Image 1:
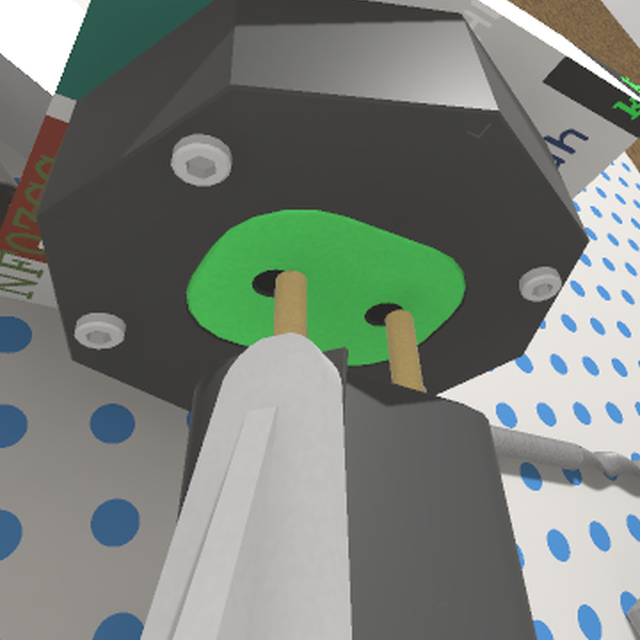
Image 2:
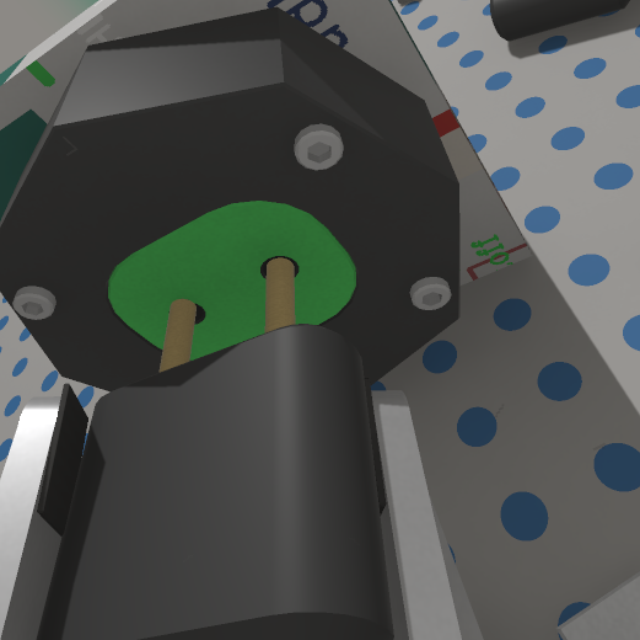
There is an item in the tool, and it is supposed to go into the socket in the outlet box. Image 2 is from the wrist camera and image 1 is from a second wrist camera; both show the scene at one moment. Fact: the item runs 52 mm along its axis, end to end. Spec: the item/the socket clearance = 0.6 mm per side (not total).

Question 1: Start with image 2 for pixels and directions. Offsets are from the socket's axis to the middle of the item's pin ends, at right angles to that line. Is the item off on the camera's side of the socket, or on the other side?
the camera's side

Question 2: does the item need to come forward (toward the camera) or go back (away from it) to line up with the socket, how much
back, 2.5 mm

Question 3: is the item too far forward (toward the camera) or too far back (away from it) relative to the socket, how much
too far forward, 2.5 mm

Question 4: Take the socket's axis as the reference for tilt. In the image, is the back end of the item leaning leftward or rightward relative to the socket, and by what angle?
Leftward, 2°

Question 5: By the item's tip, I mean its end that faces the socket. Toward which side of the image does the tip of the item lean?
Right

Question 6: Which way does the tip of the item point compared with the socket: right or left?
Right

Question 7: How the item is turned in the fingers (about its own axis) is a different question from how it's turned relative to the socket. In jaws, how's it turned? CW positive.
-32°

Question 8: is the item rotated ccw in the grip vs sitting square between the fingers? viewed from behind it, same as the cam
yes

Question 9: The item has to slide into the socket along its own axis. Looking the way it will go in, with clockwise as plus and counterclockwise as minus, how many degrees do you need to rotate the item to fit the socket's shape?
-2°
